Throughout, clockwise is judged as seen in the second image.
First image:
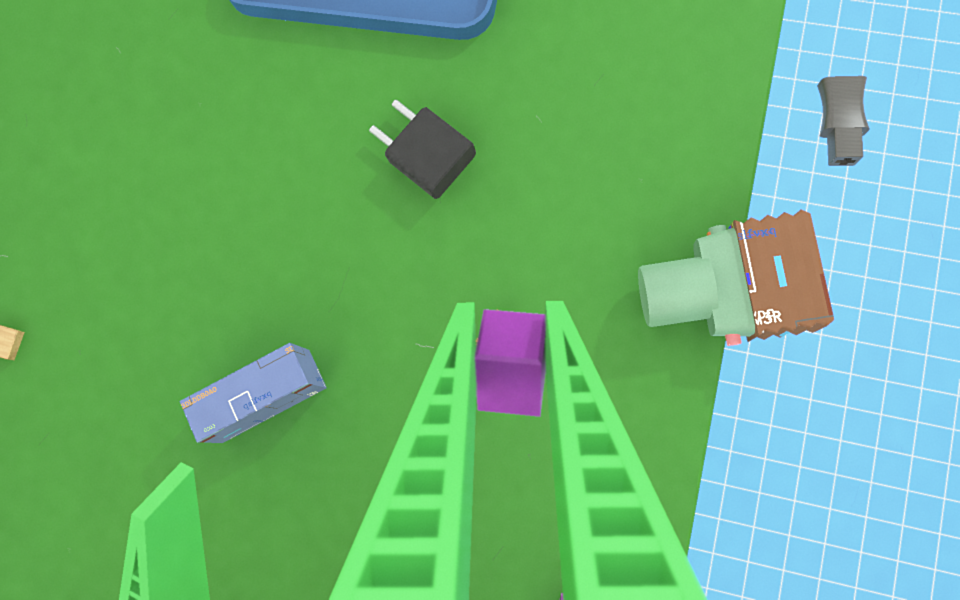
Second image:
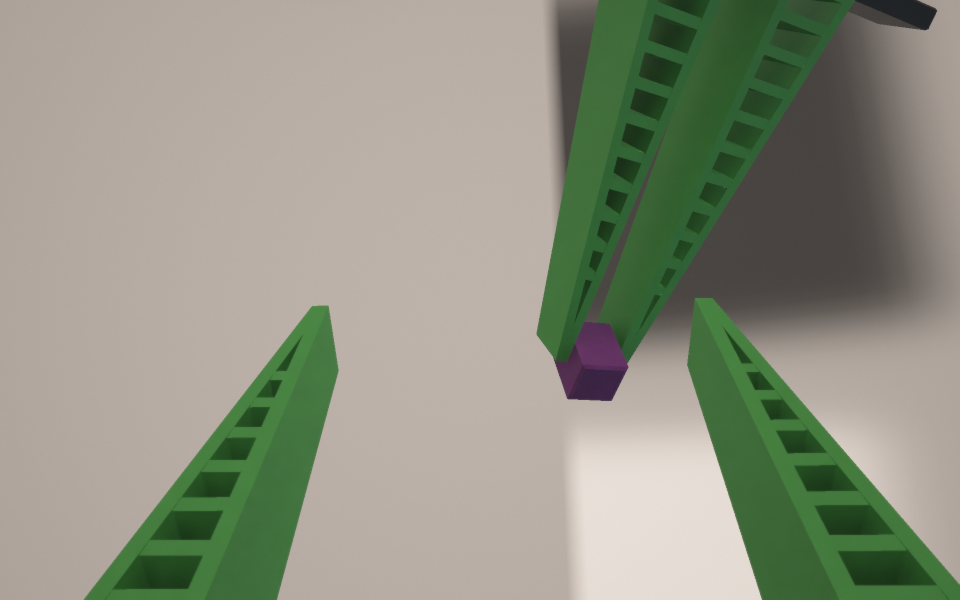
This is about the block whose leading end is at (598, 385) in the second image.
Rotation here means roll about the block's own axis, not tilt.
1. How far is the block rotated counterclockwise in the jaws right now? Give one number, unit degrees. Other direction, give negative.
8
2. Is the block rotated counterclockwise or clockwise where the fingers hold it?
Counterclockwise
